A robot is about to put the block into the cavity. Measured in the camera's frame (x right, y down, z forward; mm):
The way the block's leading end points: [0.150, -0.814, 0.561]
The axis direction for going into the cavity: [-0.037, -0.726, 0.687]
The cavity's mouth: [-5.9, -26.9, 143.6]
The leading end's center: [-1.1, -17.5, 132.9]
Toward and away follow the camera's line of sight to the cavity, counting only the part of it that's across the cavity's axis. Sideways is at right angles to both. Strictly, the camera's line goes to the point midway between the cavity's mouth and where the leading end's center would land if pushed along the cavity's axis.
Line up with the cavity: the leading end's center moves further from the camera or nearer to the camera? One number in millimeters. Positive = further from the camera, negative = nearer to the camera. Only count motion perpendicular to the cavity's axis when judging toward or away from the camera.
1
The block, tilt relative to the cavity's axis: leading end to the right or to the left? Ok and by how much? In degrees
Right, 11°
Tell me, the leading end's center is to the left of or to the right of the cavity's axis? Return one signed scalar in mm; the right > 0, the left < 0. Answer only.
4
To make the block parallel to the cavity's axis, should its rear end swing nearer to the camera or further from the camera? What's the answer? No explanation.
Nearer
